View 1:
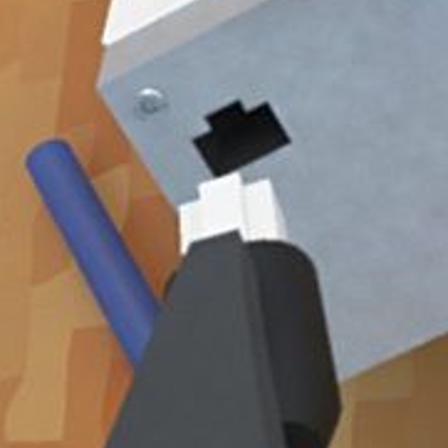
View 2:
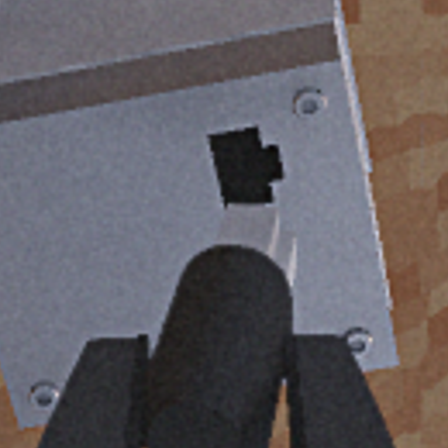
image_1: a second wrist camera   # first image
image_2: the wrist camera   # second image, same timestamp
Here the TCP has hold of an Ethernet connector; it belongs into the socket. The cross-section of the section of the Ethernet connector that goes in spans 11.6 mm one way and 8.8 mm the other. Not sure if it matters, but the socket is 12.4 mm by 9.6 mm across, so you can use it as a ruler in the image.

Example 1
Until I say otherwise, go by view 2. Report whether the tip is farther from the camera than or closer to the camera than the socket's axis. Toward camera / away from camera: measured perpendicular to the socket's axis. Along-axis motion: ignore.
Closer
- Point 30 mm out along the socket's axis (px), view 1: [241, 248]
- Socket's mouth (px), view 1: [241, 141]
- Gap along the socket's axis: 24 mm
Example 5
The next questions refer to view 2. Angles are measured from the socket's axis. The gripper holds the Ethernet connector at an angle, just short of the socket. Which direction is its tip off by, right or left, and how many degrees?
Right, 8 degrees
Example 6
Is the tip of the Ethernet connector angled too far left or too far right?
Too far right
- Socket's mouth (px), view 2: [241, 168]
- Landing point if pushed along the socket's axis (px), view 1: [233, 131]
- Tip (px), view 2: [254, 244]
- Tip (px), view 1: [232, 211]
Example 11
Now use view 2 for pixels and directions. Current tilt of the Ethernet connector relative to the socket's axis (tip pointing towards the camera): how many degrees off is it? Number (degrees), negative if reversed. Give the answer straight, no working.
2
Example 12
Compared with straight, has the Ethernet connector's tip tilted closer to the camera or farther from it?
Closer to the camera.
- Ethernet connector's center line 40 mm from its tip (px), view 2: [198, 445]
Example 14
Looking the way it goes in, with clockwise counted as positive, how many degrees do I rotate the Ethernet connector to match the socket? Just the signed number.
-11
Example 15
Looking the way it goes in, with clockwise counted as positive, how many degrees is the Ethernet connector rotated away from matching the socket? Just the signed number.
+11
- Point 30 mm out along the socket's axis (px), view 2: [239, 274]
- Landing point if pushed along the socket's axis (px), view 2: [253, 164]
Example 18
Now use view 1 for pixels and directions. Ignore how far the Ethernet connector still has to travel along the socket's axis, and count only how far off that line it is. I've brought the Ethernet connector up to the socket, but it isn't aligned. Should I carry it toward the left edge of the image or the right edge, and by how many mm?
The right edge, 1 mm
